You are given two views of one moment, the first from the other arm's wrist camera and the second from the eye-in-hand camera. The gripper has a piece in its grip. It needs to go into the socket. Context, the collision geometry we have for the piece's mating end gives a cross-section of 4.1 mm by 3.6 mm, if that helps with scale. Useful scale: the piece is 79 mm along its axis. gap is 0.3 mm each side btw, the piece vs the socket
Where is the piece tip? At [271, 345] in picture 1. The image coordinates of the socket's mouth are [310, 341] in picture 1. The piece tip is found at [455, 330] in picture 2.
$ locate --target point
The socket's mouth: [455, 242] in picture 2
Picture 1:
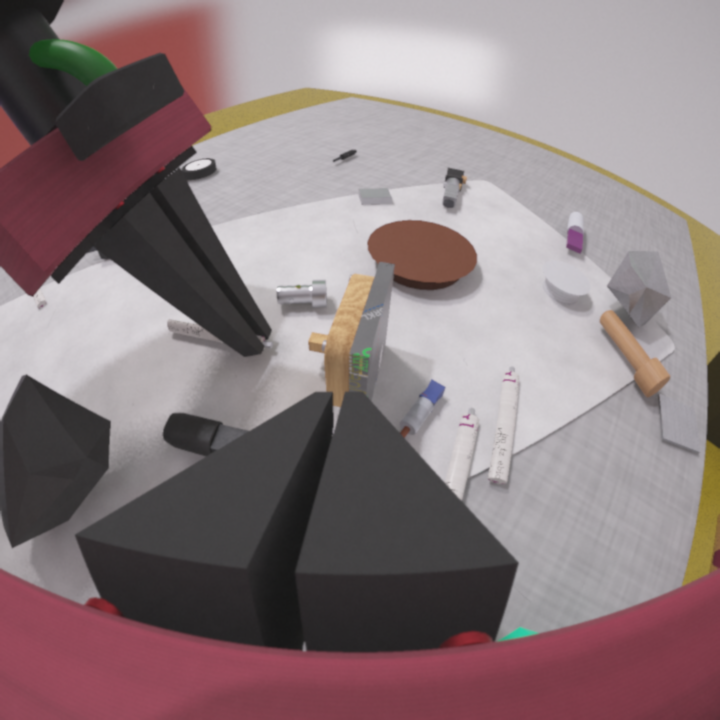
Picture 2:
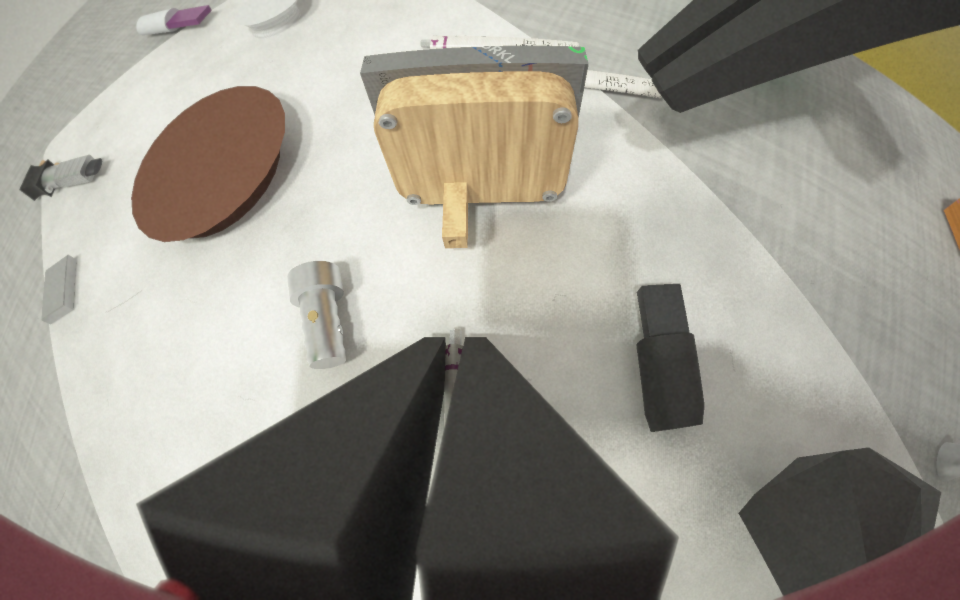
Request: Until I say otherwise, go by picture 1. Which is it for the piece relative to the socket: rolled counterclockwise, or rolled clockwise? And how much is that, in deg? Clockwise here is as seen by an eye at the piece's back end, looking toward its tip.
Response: Can't tell exactly from this view: probably between 15° clockwise and 13° counterclockwise. I'd look again from closer, or from another side.
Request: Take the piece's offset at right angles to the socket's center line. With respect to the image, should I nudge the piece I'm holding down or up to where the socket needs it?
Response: up
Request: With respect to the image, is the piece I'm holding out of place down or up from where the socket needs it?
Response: down
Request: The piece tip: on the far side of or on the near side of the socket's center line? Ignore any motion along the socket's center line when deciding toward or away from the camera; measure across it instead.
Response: Far side
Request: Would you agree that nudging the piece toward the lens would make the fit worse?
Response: No
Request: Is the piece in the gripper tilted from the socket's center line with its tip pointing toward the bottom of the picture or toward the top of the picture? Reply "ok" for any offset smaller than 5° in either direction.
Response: ok
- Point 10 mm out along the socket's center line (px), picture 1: [294, 338]
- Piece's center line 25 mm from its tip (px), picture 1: [236, 338]
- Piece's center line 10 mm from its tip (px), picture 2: [455, 360]
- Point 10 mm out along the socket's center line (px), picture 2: [454, 271]
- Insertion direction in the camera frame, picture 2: [0.00, -0.94, 0.33]
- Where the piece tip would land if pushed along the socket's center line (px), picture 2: [457, 257]
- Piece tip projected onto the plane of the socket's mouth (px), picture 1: [311, 353]
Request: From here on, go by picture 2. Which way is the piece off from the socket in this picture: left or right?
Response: right
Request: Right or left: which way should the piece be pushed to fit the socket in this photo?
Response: It should be pushed to the left.
